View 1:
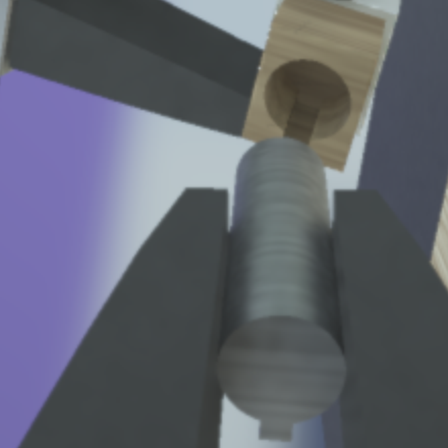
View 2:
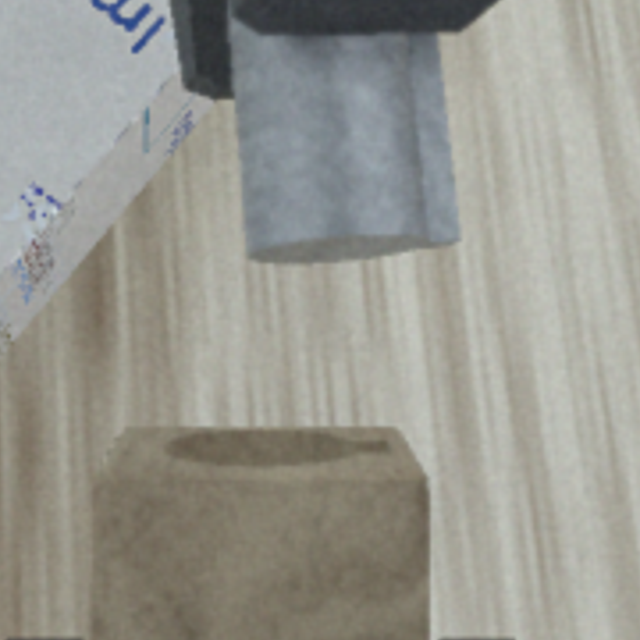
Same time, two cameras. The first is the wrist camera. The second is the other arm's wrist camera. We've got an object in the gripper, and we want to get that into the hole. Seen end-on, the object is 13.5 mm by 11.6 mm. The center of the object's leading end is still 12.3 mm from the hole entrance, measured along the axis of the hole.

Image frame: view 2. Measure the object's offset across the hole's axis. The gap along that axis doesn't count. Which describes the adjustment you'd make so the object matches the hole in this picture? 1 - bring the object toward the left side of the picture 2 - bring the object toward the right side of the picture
1
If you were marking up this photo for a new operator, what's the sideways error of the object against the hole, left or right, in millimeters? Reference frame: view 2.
Right, 5 mm
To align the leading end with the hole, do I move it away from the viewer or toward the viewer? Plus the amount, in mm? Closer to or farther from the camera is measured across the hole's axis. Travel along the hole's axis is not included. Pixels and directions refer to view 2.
0 mm
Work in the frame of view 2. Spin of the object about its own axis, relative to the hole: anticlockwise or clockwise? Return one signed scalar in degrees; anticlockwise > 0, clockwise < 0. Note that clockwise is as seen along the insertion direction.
10
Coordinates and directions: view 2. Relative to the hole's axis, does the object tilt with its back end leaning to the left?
yes
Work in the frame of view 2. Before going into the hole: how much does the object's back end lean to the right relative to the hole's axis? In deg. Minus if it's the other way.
-5
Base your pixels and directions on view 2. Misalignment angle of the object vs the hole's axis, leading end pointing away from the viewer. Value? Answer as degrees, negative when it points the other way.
-11
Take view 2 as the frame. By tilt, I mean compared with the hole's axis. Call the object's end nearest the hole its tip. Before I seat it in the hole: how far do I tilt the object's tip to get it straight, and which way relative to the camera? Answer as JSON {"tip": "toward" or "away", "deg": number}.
{"tip": "away", "deg": 11}
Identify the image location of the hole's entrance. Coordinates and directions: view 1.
[307, 100]
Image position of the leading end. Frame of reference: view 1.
[280, 178]
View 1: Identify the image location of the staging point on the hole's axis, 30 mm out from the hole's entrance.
[259, 236]
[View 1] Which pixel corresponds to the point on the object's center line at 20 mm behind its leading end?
[280, 286]
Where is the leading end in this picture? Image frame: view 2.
[338, 250]
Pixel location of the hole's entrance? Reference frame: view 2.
[260, 446]
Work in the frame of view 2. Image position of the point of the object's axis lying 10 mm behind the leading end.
[324, 97]
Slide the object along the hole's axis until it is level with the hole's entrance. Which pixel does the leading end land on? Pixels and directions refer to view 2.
[338, 447]
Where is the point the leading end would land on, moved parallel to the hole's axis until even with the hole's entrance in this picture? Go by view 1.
[297, 129]
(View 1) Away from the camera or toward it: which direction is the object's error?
Away from the camera.
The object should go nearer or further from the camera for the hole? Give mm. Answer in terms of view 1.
Nearer, 5 mm.
